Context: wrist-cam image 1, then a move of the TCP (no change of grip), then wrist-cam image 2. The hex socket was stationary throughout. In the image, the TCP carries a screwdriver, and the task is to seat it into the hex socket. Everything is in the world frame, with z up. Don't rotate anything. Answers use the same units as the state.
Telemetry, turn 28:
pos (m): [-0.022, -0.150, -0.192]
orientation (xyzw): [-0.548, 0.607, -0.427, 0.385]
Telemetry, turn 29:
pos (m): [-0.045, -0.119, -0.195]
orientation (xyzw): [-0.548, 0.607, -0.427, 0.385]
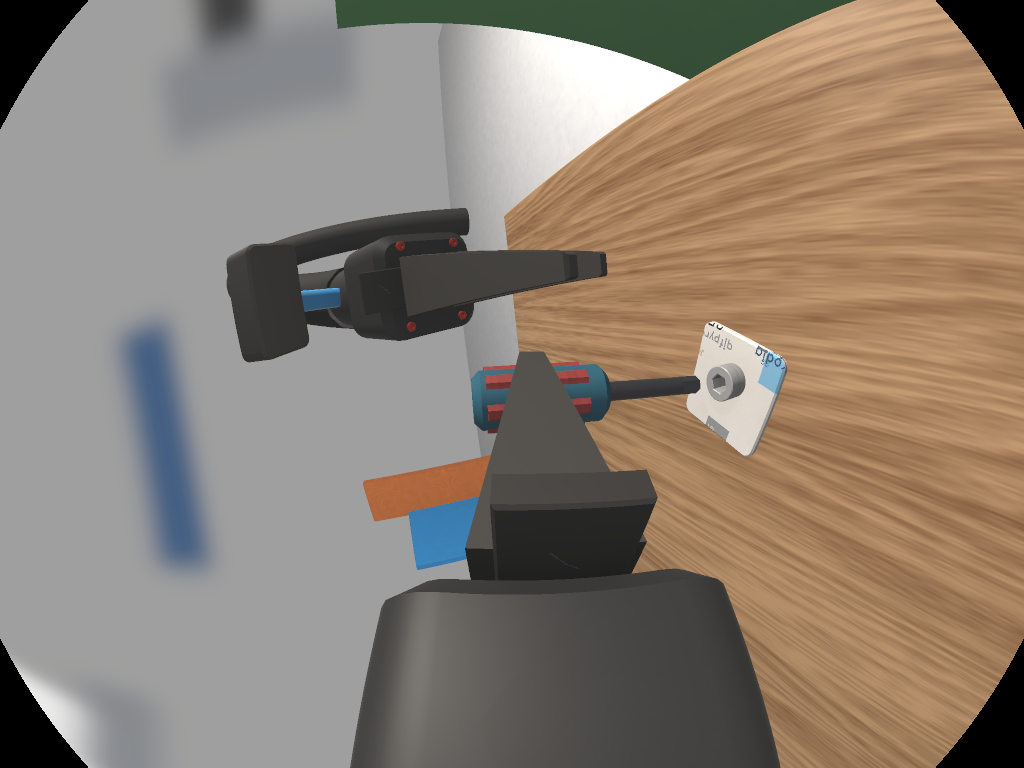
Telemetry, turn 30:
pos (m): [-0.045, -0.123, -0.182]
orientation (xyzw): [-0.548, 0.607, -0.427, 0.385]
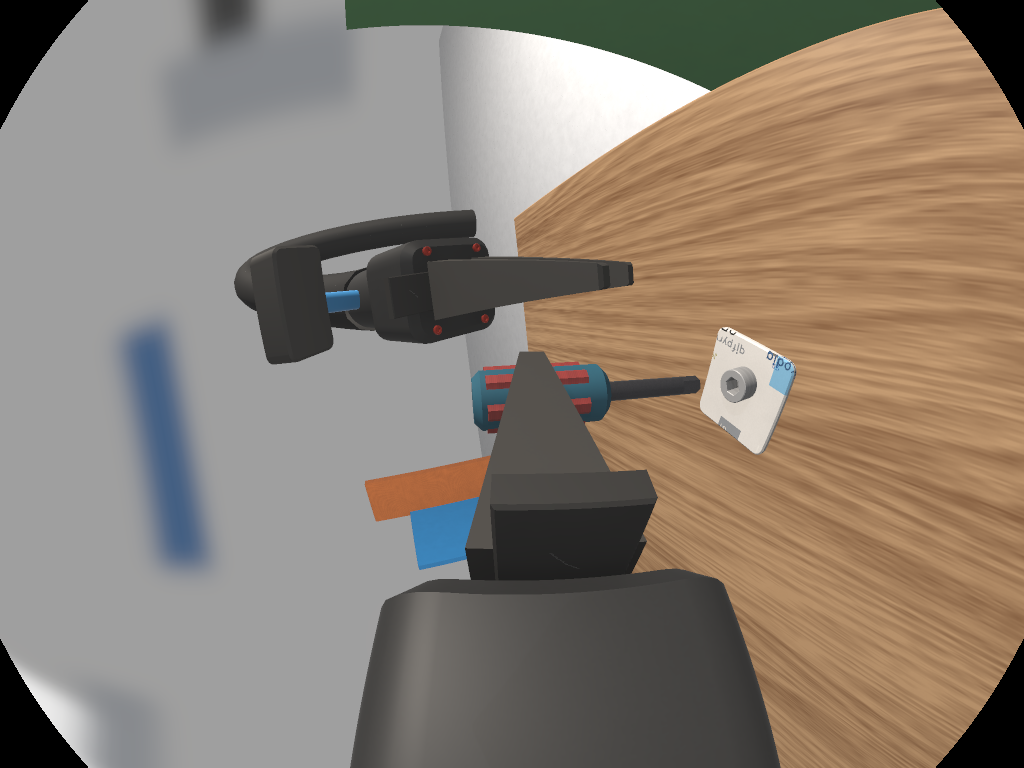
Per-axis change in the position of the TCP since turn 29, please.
[0.000, -0.004, 0.013]
